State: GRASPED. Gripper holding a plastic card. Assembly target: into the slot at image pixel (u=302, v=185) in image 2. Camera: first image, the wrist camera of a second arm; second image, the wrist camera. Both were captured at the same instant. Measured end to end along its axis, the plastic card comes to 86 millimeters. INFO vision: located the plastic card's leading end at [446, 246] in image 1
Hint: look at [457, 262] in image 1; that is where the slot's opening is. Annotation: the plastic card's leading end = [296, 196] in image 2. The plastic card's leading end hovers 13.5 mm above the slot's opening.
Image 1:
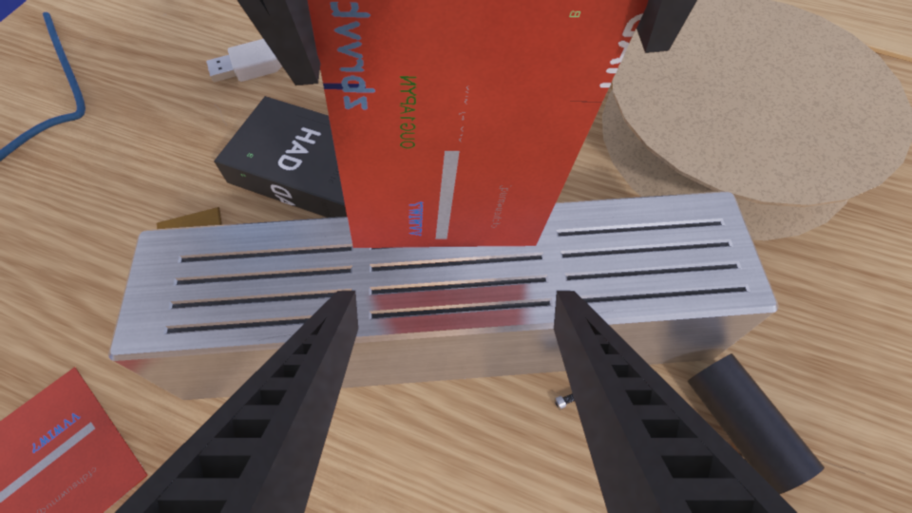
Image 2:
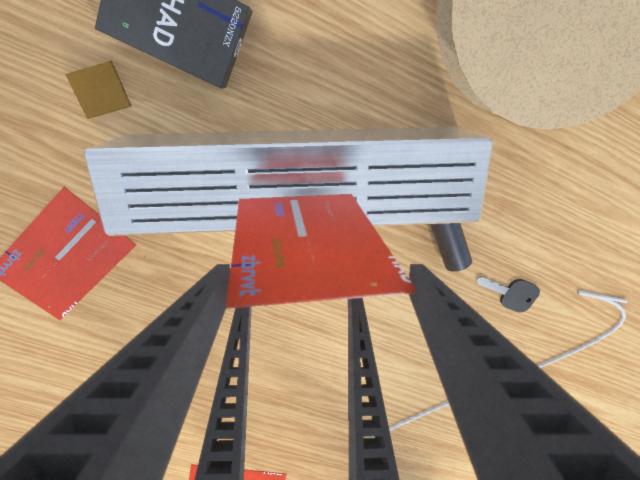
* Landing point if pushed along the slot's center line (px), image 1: [447, 267]
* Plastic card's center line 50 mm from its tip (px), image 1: [461, 134]
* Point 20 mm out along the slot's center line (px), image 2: [303, 197]

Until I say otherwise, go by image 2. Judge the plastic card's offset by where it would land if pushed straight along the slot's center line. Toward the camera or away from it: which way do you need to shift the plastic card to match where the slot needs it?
Toward

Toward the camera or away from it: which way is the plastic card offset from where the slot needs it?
Away

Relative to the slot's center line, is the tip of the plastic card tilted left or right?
Left

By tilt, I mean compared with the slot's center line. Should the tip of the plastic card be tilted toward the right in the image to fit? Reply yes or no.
yes
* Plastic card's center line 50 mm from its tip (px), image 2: [309, 242]
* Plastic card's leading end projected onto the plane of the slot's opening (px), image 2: [296, 189]
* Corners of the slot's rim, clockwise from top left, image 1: [373, 265], [539, 254], [540, 258], [373, 270]
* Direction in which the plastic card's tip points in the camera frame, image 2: [-0.15, -0.43, 0.89]

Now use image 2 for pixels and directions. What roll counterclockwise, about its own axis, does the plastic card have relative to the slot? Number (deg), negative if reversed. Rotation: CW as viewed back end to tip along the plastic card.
-1

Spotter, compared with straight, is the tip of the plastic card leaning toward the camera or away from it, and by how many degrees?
Toward the camera, 3°

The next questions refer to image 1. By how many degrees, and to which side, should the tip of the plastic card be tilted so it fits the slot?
5° to the right

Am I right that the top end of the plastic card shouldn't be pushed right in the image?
Yes
